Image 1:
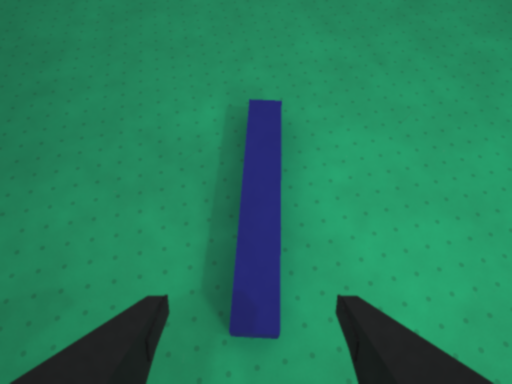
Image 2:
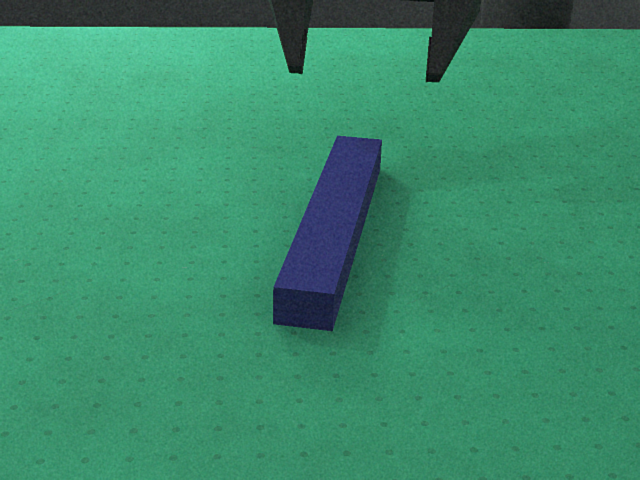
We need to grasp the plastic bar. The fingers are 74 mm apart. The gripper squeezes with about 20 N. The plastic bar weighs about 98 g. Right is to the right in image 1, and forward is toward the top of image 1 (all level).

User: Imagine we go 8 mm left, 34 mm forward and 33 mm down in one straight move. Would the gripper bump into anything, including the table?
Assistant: No.
